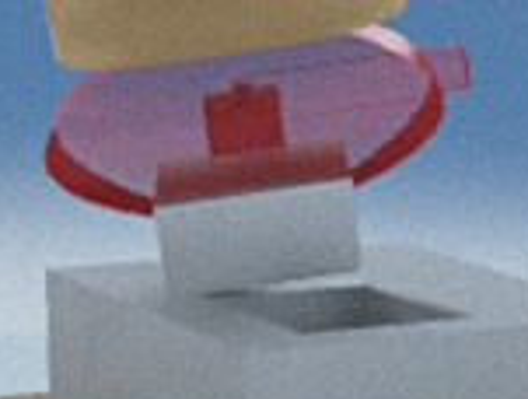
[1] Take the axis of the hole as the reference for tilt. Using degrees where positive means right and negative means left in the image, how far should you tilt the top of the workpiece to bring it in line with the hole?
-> 9.8°

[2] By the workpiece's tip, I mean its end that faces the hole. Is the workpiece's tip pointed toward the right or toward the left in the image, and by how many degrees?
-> Toward the right, 9.8°

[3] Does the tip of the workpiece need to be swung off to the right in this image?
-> No.

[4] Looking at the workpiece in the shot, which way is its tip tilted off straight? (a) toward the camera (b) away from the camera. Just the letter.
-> b

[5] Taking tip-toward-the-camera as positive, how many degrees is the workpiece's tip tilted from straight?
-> -5.8 degrees

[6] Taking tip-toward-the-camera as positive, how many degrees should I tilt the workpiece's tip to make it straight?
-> 5.8 degrees

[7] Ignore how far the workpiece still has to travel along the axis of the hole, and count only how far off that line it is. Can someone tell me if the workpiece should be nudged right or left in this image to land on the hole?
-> It should be nudged right.

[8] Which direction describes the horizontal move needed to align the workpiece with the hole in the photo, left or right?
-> Right
